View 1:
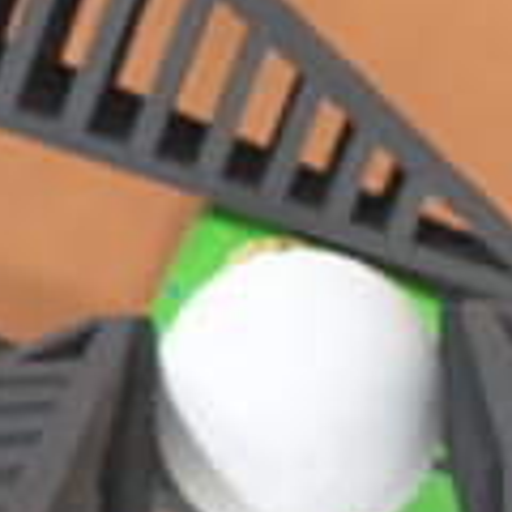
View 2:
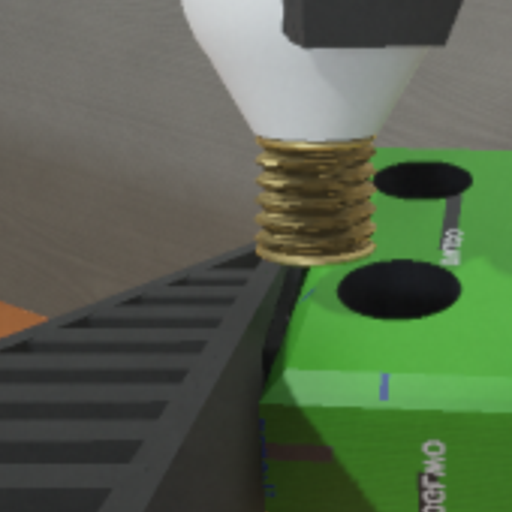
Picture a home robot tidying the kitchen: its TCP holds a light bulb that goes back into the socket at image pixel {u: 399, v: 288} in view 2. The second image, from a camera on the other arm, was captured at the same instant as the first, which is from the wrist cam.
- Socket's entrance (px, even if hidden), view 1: [310, 357]
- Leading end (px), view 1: [273, 289]
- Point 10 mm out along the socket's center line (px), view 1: [303, 387]
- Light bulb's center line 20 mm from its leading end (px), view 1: [292, 366]
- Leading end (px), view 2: [315, 252]
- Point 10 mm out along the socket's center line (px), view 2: [398, 202]
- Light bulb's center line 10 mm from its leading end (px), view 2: [316, 151]
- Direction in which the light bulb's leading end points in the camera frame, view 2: [-0.02, 0.99, 0.13]
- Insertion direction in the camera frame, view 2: [0.00, 0.94, 0.34]
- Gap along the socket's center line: 7.8 mm
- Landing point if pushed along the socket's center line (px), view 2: [318, 321]
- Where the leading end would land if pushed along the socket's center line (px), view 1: [280, 270]

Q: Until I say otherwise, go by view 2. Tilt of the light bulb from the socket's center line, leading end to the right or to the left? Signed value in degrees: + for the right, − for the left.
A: -2.1

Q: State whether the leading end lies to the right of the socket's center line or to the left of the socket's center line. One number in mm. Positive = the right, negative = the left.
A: -8.4

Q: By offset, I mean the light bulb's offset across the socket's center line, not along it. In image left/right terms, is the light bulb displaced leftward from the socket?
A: Yes

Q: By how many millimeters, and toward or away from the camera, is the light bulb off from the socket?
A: 6.1 mm toward the camera.

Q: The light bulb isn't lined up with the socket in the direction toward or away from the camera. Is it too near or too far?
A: Too near

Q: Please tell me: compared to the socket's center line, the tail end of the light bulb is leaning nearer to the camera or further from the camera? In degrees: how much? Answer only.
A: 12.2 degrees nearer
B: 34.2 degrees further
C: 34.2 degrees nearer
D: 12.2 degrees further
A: D

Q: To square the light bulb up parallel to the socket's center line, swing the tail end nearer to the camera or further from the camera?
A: Nearer

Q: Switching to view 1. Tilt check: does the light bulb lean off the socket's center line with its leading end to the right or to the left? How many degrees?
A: Left, 12.2 degrees

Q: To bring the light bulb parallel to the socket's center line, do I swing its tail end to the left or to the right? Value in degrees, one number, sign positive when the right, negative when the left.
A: -12.2

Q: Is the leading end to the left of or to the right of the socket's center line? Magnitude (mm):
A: Left, 6.1 mm

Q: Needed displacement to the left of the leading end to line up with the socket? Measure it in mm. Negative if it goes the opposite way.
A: -6.1
